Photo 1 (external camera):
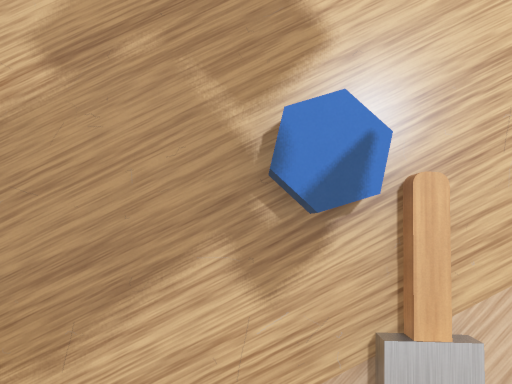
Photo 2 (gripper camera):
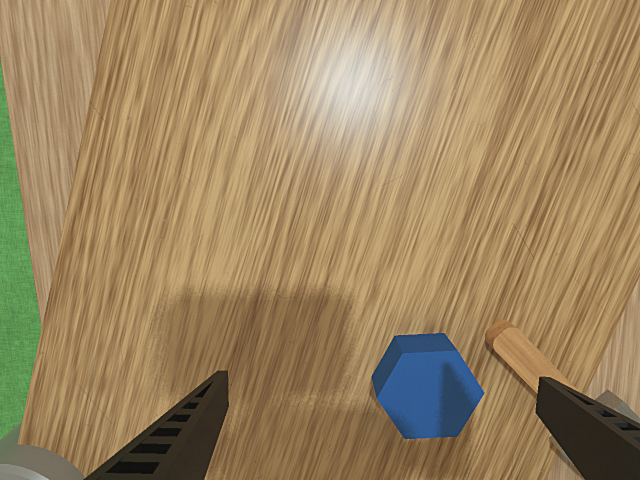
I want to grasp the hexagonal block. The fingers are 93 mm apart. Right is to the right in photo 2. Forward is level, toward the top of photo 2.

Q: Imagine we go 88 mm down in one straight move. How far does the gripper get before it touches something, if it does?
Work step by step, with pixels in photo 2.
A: Path of the gripper's tip: (382, 391) to (357, 300)
Height above the table: 117 mm to 29 mm
Nothing is in the way.
Answer: All the way
